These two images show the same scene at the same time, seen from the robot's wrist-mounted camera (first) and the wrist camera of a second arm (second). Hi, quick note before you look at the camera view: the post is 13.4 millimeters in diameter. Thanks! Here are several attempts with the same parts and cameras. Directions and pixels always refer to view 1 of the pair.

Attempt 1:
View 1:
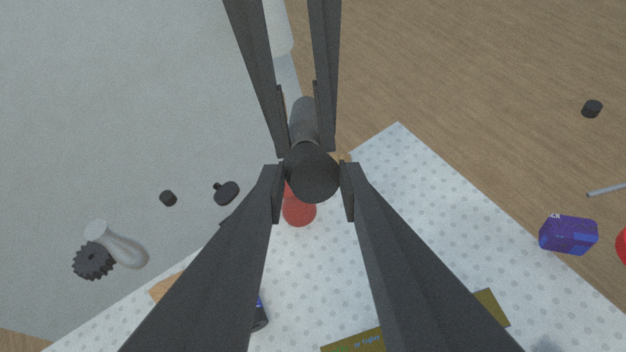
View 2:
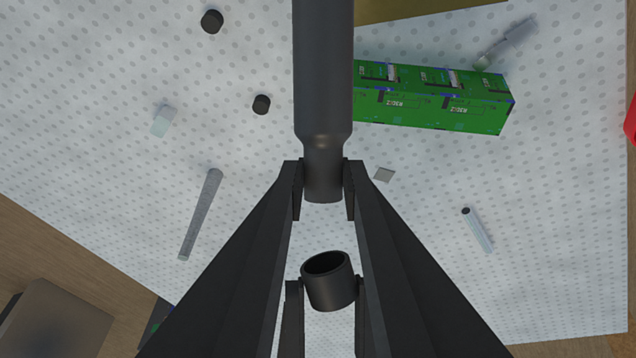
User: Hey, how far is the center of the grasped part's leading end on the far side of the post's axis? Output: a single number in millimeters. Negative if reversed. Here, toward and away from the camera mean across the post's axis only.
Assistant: -2
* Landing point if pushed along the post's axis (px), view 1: (305, 148)
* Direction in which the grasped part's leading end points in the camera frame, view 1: [-0.29, -0.36, 0.89]

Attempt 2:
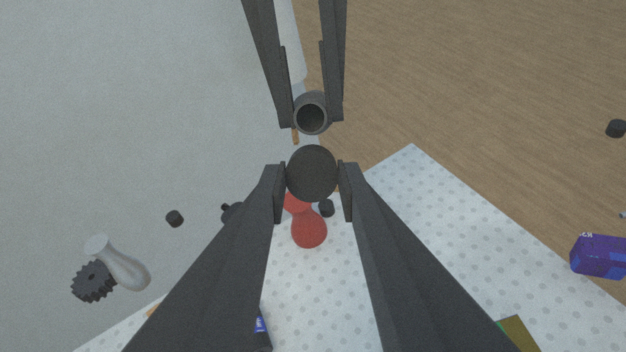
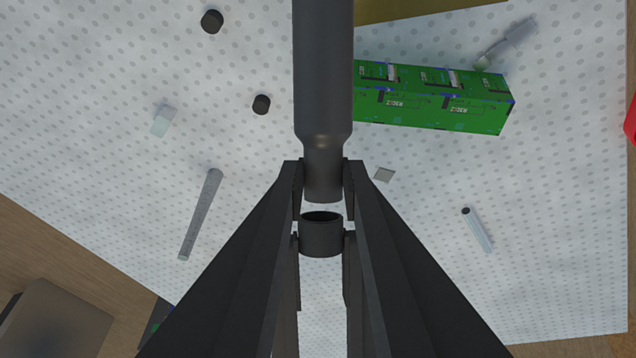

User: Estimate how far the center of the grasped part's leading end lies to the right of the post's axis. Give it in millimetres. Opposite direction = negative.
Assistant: +1

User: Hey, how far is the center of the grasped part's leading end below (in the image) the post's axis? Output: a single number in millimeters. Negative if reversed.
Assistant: +18
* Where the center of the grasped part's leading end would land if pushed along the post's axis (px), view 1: (313, 162)
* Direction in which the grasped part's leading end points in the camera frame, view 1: [0.03, -0.23, 0.97]
